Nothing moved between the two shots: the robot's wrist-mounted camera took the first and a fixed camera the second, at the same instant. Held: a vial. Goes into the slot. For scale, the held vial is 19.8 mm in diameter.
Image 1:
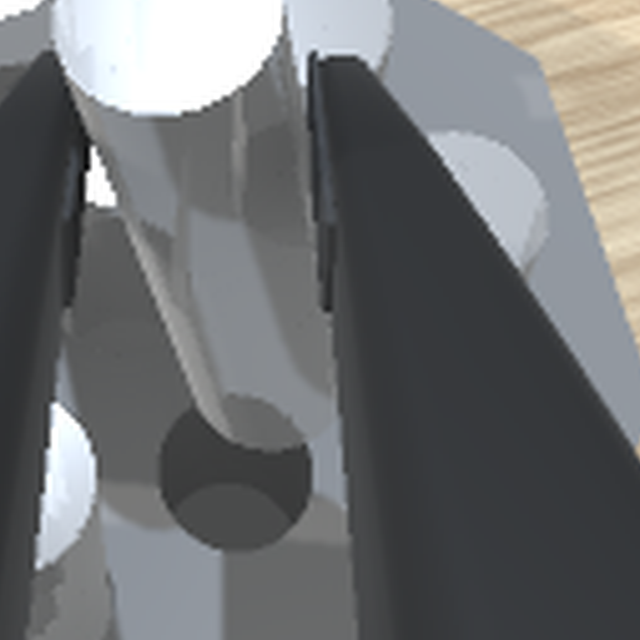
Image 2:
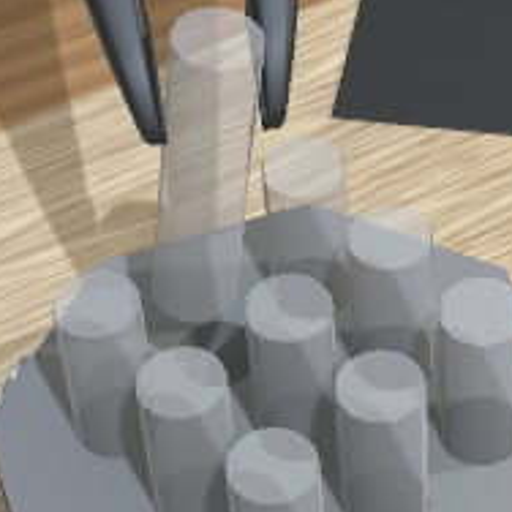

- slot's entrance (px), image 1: (235,470)
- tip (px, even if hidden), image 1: (272,370)
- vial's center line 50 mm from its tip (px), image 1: (215,178)
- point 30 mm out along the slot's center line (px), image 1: (241,384)
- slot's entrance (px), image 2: (217,353)
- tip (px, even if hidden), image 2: (193,293)
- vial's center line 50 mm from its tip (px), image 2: (207,141)
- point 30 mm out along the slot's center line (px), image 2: (207,273)
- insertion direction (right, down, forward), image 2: [0.00, 0.69, 0.73]
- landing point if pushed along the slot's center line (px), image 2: (203,365)
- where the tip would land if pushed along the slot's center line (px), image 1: (264,449)
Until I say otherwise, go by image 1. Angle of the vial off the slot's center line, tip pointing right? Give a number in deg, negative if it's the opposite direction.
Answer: 9
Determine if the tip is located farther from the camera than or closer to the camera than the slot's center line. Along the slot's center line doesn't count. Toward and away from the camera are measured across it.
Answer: farther
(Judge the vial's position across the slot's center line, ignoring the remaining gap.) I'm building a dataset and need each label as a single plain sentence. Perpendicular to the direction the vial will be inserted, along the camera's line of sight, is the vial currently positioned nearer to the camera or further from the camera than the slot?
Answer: It is positioned further from the camera.
